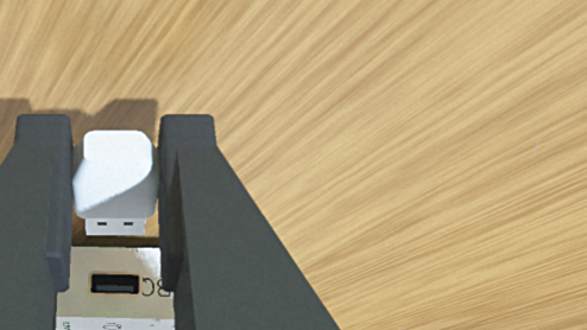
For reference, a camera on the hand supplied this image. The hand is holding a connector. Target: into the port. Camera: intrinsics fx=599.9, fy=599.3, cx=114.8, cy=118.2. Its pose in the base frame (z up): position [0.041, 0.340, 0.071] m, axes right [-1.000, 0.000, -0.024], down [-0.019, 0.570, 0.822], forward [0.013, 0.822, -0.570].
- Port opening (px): [115, 283]
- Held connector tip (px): [115, 225]
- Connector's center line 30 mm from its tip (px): [115, 149]
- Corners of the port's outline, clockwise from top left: [91, 273], [139, 274], [139, 294], [90, 293]
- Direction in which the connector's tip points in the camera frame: [0.00, 0.57, 0.82]
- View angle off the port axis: 19°
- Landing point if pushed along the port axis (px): [115, 288]
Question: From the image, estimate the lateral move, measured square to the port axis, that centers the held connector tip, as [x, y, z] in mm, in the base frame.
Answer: [0.1, 0.0, -1.2]
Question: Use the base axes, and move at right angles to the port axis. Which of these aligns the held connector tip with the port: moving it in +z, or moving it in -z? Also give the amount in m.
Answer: -z, 0.0012 m
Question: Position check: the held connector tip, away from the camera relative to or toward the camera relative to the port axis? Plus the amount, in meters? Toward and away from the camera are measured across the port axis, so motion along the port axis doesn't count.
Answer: Toward, 0.0012 m
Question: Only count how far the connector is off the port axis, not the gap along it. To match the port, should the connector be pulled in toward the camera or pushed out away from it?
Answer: Pushed out
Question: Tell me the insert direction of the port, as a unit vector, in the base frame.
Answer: [0.00, 1.00, 0.00]
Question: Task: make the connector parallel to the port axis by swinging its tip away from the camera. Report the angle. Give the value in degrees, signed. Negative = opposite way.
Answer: 0
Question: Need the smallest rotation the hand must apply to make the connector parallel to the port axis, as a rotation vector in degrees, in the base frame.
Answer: [0, 0, 0]
